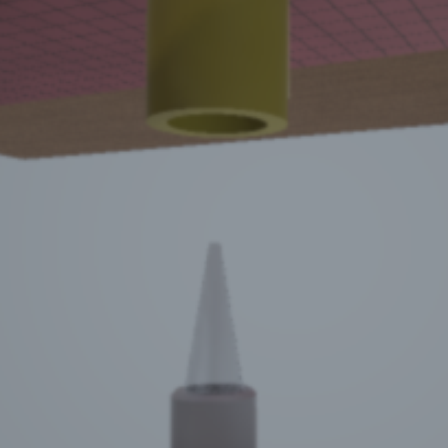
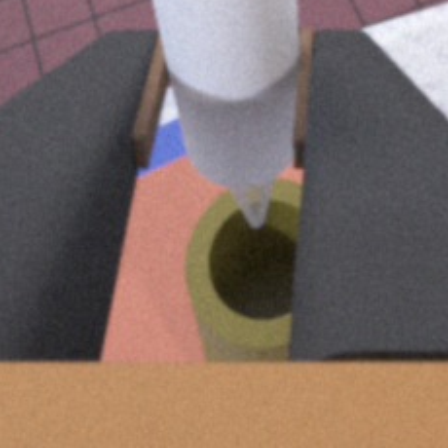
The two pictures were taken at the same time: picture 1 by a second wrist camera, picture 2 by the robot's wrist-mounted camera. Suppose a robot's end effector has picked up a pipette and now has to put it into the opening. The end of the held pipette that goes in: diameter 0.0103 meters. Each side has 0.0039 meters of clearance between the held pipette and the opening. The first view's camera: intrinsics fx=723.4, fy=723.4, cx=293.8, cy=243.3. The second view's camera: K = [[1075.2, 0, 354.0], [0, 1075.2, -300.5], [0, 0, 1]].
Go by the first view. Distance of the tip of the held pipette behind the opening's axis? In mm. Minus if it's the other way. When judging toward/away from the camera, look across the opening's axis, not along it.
-3.4

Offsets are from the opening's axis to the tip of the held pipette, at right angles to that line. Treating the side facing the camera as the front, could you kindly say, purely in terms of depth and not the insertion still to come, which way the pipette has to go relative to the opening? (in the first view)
Toward the back
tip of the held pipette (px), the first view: (214, 242)
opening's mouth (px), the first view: (217, 124)
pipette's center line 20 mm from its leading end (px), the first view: (214, 356)
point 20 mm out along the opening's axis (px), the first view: (217, 233)
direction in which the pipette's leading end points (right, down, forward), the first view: [0.00, -1.00, 0.04]
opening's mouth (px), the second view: (265, 257)
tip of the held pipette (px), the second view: (256, 220)
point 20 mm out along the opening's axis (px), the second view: (258, 201)
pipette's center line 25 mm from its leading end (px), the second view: (244, 134)
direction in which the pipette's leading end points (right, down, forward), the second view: [0.00, 0.75, 0.66]
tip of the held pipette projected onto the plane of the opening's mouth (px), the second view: (264, 280)
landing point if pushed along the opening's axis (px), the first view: (215, 120)

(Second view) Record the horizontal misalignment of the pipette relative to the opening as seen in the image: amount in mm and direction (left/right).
0.6 mm left

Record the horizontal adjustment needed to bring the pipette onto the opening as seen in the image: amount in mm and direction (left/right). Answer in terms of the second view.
0.6 mm right
